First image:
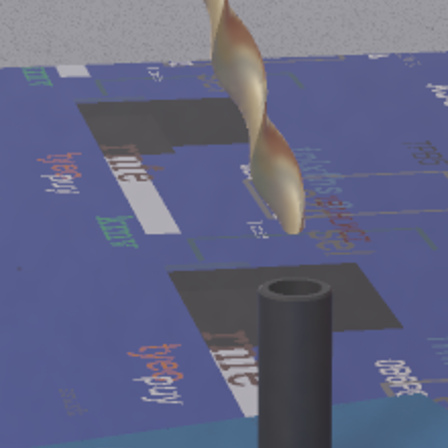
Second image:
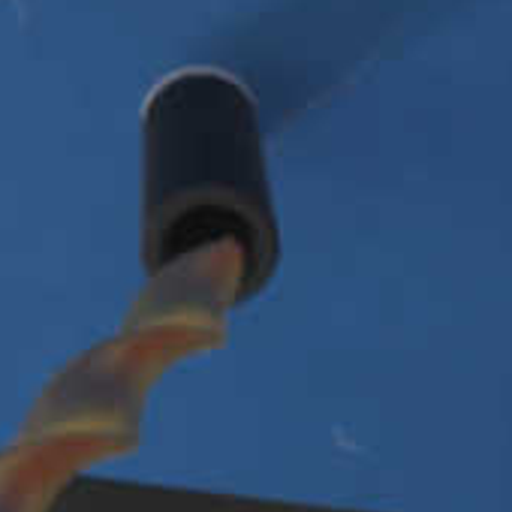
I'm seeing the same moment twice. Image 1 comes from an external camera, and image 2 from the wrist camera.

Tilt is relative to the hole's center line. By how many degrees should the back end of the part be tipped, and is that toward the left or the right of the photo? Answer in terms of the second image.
20°, toward the right.
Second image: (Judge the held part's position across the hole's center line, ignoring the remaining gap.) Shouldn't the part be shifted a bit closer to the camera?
No
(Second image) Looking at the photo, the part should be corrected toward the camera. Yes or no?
No
